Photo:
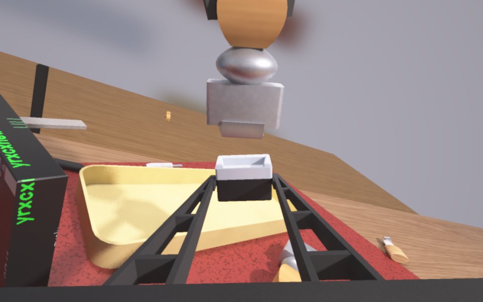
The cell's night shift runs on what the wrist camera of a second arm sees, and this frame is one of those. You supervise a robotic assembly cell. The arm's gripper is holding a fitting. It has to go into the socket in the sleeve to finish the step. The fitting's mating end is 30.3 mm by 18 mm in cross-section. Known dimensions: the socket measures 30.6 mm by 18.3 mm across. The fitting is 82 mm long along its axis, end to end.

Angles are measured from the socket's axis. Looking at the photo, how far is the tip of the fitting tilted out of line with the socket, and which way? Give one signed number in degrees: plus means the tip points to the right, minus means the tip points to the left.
-6°

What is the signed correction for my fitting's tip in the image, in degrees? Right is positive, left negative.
6°

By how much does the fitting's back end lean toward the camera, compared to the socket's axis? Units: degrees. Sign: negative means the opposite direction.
3

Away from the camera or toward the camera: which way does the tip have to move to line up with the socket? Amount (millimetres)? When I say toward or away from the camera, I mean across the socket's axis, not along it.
Away, 6.6 mm
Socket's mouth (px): (243, 161)
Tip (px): (241, 133)
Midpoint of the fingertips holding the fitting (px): (250, 18)
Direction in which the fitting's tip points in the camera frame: [-0.07, 0.92, 0.39]
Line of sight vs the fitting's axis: 71 degrees
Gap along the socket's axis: 21.5 mm
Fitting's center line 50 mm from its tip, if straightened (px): (238, 45)
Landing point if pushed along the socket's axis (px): (242, 165)
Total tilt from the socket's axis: 7 degrees
